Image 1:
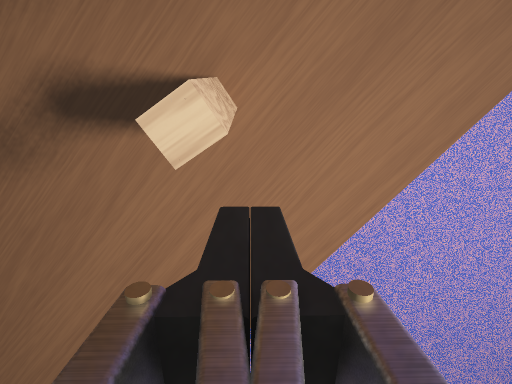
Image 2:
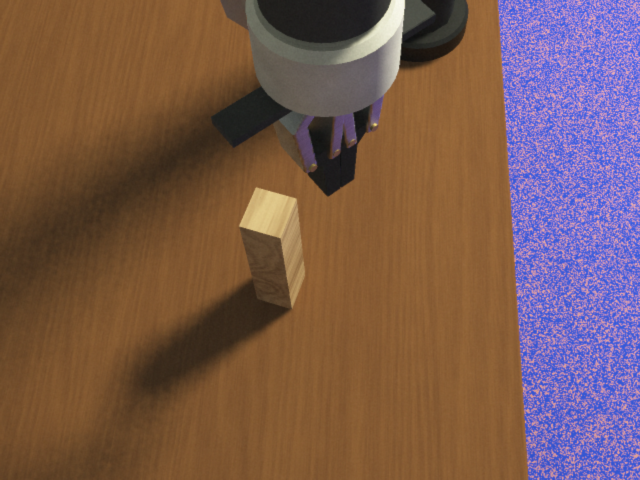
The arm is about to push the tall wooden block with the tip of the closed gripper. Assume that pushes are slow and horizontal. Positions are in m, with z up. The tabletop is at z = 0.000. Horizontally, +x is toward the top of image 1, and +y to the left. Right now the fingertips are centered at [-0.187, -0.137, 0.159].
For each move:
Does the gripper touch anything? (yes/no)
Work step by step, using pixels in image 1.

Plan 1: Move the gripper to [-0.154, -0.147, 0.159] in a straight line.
Path of the gripper's tip: [250, 233] to [283, 133]
Height above the table: 0.159 m to 0.159 m
Nothing is in the way.
Answer: no
